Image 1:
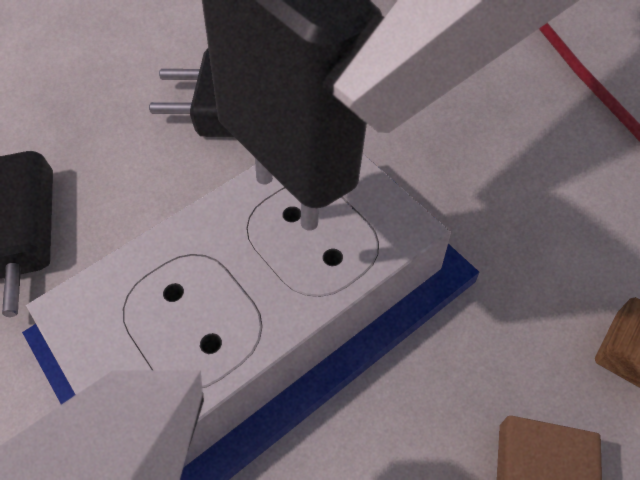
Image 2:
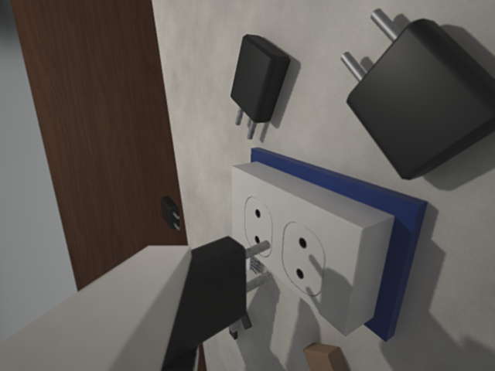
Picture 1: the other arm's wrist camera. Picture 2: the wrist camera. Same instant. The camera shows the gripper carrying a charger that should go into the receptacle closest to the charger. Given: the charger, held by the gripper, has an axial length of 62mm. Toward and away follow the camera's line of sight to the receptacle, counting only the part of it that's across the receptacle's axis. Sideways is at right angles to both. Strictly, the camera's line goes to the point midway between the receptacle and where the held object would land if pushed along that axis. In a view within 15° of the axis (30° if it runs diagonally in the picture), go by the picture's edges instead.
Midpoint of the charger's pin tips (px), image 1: [286, 201]
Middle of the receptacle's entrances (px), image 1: [311, 235]
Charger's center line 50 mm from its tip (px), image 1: [284, 31]
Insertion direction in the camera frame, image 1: [0.04, 0.53, 0.84]
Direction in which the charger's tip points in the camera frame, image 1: [-0.04, 0.58, 0.81]
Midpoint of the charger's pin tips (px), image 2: [267, 260]
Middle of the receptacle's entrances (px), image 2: [301, 258]
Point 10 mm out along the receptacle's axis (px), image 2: [286, 265]
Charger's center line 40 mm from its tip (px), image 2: [196, 296]
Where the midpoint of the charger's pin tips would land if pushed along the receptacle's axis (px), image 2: [295, 249]
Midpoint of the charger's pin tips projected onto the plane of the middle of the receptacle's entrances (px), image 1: [292, 239]
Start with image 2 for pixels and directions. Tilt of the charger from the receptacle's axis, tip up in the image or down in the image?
Up
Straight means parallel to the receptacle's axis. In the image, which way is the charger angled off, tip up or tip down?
Tip up
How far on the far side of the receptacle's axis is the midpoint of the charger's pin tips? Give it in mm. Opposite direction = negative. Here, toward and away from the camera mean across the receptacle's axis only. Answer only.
+2.0
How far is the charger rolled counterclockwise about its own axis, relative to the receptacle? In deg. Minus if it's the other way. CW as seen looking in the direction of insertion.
+1
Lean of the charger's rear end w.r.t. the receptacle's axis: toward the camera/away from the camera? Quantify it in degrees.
Toward, 4 degrees
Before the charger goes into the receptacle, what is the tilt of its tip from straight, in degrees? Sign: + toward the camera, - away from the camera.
-4°
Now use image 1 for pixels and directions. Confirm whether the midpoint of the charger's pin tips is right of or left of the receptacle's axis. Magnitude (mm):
Left, 5.7 mm
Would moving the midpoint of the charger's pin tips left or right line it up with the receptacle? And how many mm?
Right, 5.7 mm
